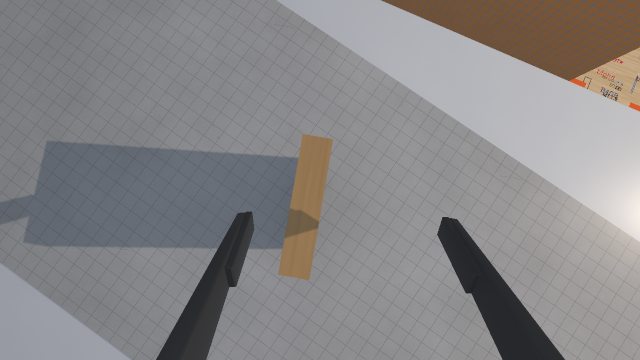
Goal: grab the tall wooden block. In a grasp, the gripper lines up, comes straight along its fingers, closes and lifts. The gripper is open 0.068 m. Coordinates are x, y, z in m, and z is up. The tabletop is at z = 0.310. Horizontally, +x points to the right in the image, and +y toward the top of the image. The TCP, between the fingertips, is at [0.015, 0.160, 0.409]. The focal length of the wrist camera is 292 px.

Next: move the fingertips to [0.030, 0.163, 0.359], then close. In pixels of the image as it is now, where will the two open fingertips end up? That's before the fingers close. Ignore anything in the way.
[302, 207] and [428, 211]

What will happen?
A finger hits the tall wooden block on the way in.

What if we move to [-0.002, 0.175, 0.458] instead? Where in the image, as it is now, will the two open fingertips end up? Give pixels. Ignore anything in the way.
[116, 162] and [452, 171]

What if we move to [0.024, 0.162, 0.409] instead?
[279, 214] and [464, 219]

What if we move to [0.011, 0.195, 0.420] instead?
[236, 115] and [438, 121]

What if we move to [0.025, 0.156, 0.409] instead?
[280, 230] and [466, 235]

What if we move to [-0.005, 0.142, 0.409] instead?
[198, 269] and [386, 274]

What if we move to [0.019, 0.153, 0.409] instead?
[263, 239] and [449, 244]

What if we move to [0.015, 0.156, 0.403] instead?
[256, 229] and [433, 234]

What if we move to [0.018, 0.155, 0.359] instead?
[279, 222] and [406, 226]
